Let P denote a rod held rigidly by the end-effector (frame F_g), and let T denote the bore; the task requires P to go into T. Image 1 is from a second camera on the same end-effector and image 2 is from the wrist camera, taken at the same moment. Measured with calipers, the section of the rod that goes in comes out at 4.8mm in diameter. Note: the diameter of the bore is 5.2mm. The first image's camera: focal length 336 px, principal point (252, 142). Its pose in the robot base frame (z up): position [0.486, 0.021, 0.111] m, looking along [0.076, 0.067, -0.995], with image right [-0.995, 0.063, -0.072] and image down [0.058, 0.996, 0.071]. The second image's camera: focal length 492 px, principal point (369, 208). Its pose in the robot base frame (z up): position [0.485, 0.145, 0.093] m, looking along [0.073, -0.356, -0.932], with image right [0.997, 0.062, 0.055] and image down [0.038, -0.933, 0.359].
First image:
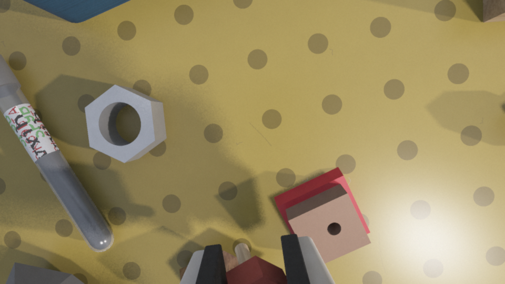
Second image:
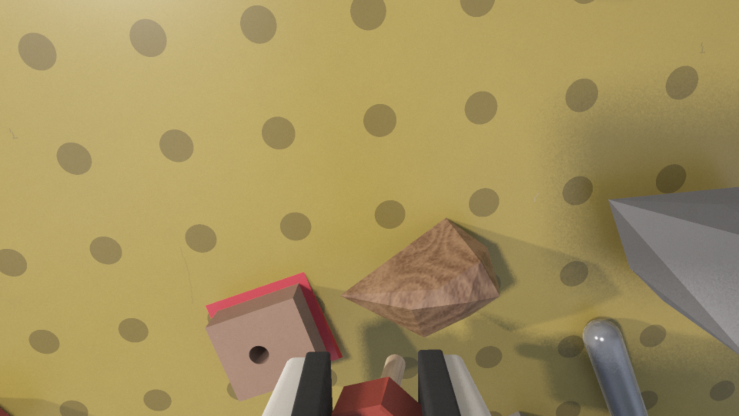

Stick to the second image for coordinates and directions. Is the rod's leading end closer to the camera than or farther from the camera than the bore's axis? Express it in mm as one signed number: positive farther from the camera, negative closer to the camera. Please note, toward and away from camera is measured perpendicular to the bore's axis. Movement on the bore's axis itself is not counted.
-7

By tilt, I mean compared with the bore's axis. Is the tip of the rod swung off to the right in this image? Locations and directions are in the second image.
Yes.

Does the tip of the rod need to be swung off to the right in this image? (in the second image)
No.

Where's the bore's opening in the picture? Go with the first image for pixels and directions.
(334, 228)

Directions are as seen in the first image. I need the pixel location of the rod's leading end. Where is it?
(241, 248)

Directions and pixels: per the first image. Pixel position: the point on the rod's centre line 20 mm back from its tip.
(252, 281)

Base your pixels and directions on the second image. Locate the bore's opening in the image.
(259, 354)

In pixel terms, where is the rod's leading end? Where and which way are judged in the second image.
(395, 362)

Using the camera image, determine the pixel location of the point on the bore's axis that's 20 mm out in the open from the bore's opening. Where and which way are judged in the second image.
(238, 401)

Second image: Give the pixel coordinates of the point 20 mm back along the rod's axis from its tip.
(382, 411)

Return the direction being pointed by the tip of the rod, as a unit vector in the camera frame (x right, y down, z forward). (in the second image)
[0.20, -0.21, 0.96]

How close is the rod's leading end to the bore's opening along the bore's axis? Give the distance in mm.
5 mm

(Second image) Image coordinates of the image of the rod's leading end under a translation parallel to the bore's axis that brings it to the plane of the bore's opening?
(394, 352)

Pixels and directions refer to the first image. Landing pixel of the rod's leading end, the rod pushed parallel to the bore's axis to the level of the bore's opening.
(241, 241)
